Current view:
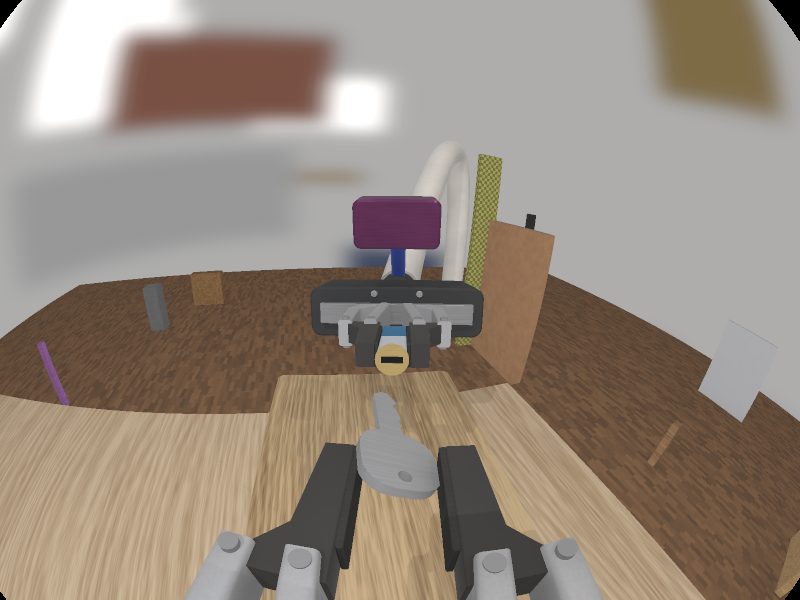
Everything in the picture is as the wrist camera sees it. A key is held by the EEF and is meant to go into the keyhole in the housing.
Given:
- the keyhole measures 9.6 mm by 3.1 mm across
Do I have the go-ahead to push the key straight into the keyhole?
Not yet. Tilt the key's back end 10° to the left and 3° toward the viewer, pivoting on its tip. Turn it 23° anticlockwise, as seen from its back end. Shift the key 2 mm to the right and 7 mm toward the viewer. Then guide it straight in.
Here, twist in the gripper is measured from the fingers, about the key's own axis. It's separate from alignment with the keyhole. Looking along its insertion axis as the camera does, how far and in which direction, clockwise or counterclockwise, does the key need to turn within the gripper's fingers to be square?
It needs to turn 24° counterclockwise in the fingers.
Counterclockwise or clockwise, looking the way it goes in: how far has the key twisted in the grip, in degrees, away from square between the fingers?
clockwise, 24 degrees
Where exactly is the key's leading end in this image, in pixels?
(383, 395)
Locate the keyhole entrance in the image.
(391, 359)
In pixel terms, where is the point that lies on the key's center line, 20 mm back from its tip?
(390, 427)
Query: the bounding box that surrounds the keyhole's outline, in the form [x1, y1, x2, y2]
[380, 356, 403, 363]
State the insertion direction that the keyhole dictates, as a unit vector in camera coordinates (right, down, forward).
[0.02, -0.19, 0.98]
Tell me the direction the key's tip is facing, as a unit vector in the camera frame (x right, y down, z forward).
[-0.15, -0.27, 0.95]
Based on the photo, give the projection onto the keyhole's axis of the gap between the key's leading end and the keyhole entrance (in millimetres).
21
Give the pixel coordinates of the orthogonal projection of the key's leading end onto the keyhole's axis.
(390, 379)
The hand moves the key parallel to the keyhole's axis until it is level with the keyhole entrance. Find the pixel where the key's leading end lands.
(385, 373)
